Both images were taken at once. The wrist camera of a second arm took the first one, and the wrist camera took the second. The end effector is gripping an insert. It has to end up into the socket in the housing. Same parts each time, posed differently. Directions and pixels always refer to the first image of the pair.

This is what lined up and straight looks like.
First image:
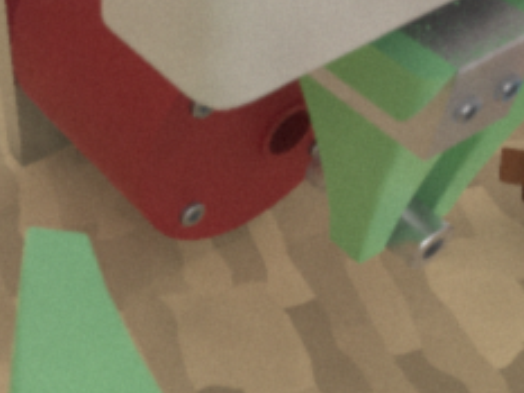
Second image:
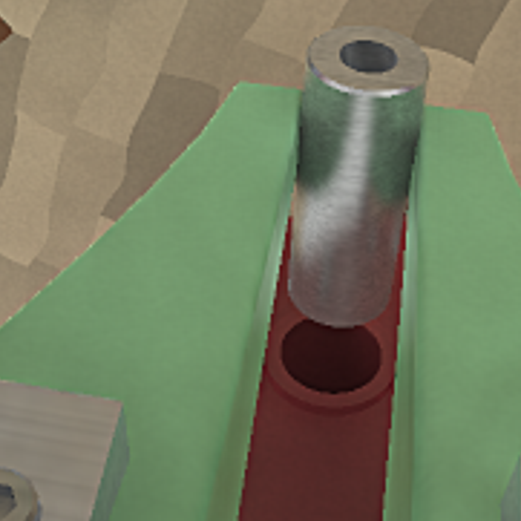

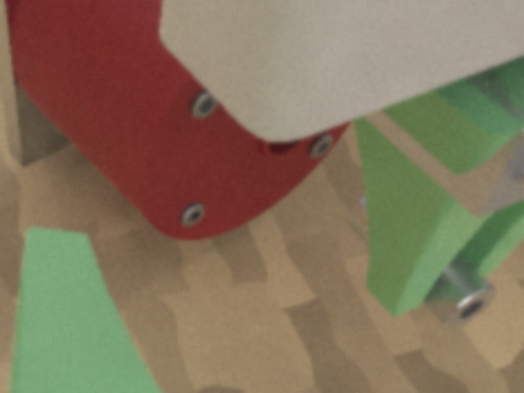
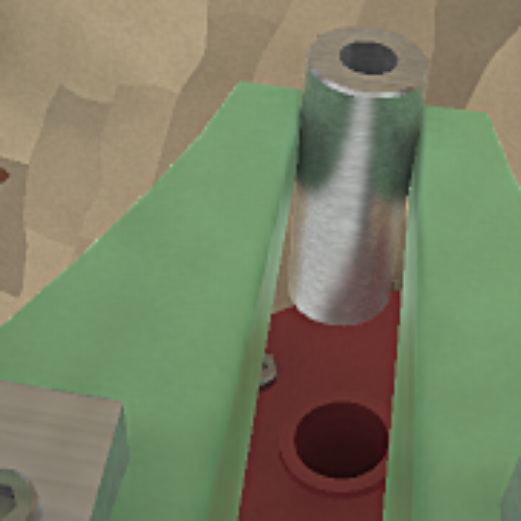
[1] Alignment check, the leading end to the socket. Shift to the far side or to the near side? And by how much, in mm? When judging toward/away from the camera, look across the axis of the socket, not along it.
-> 2 mm to the near side

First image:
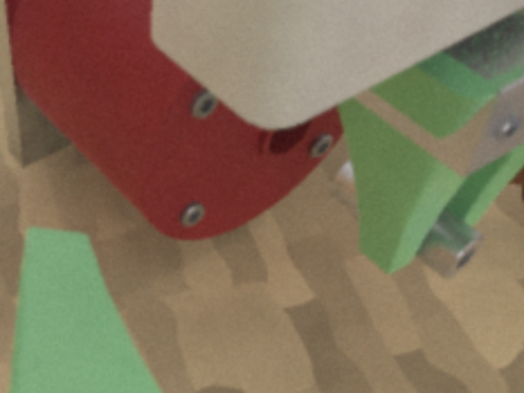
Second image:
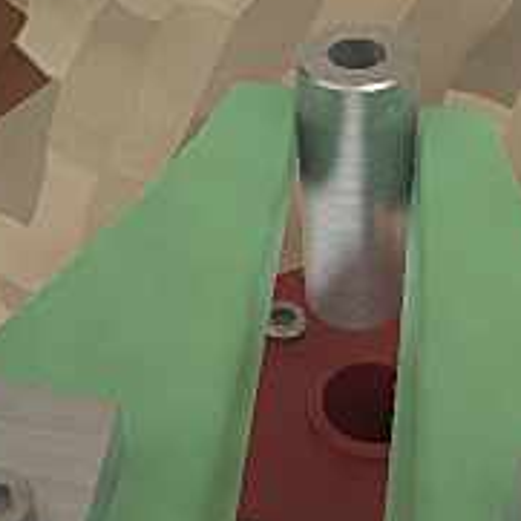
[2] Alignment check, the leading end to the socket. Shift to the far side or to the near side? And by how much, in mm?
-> 5 mm to the near side

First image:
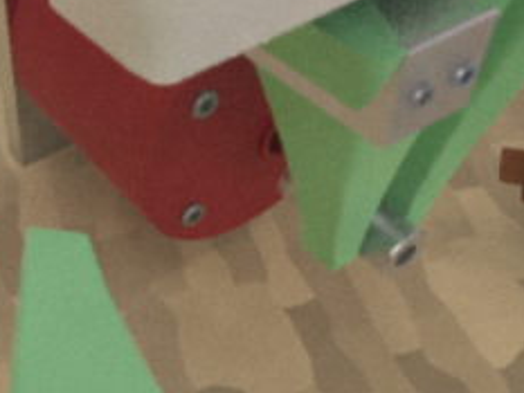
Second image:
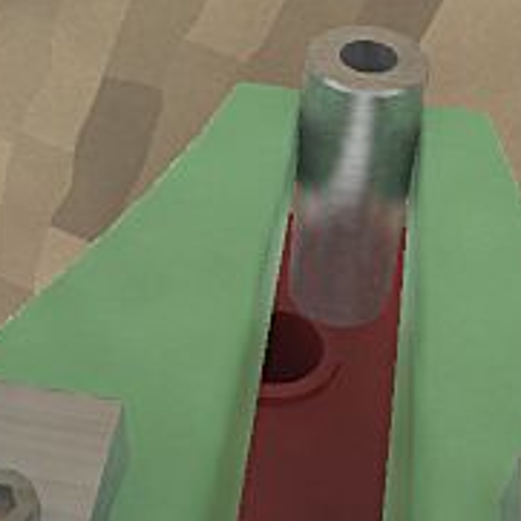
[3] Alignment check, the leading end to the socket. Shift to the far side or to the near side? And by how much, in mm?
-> 4 mm to the far side

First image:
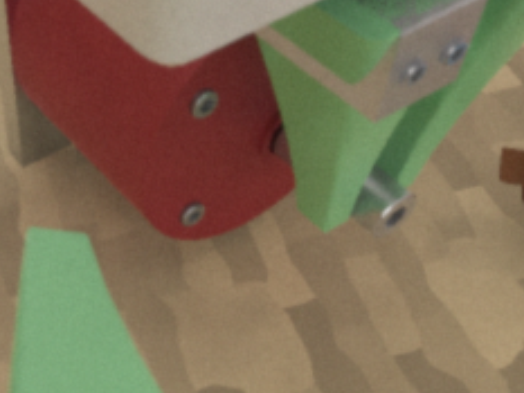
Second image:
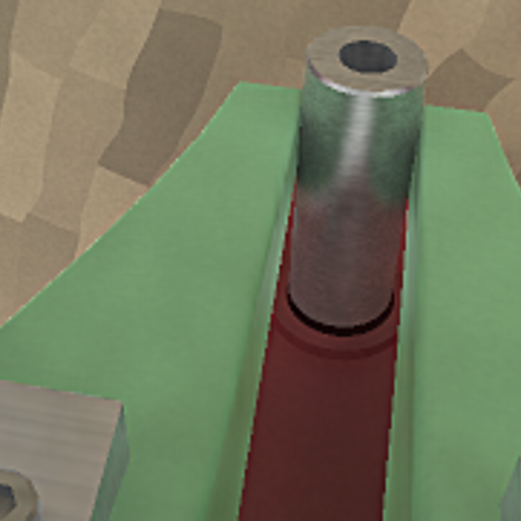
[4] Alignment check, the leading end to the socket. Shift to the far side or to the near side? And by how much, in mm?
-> 0 mm

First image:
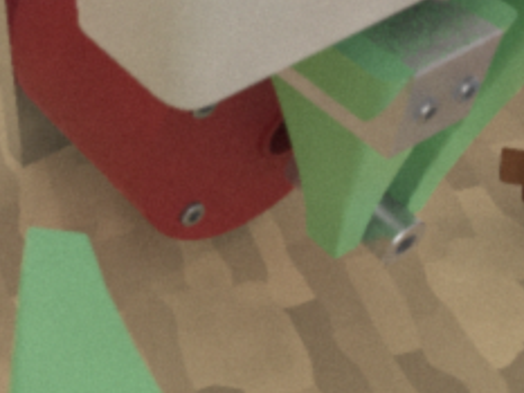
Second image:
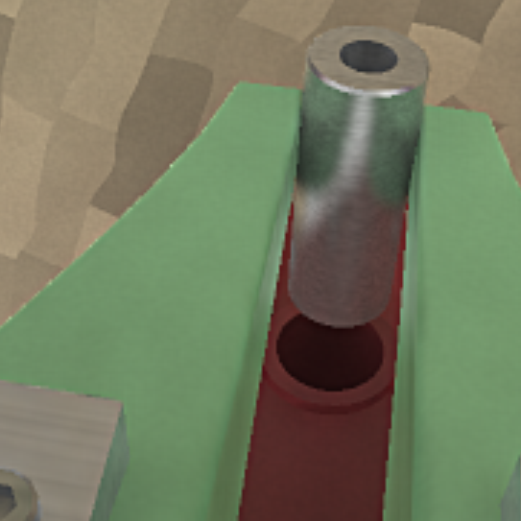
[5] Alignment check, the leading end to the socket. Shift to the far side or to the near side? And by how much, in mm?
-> 3 mm to the near side
